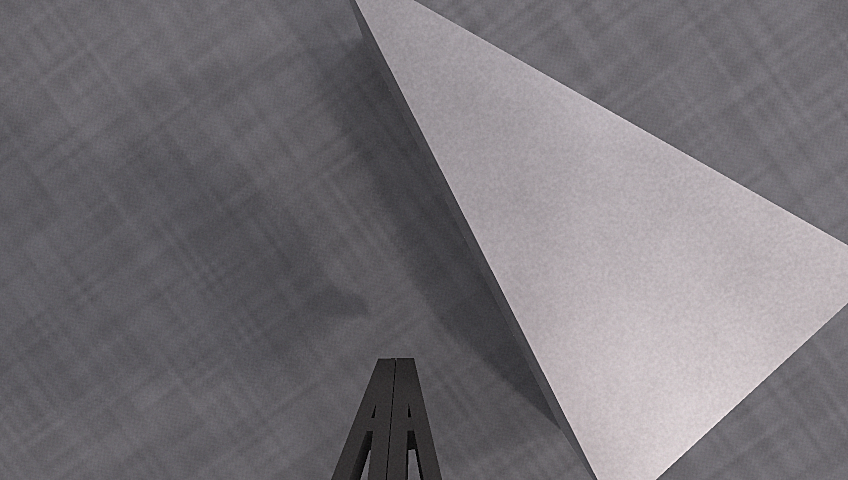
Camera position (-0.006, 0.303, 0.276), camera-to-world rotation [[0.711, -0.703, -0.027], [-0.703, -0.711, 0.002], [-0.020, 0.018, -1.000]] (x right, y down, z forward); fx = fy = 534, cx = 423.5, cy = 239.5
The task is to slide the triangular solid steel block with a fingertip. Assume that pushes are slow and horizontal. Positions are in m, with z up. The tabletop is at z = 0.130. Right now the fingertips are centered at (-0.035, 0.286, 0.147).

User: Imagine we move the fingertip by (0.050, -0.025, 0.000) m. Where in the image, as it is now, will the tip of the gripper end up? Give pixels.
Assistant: (618, 295)

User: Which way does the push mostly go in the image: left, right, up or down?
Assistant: right

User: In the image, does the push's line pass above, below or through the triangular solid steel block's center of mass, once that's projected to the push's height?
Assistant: Below it

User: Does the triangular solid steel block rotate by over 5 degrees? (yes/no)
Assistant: yes

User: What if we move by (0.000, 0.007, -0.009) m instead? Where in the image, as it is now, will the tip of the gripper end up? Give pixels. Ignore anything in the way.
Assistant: (378, 336)
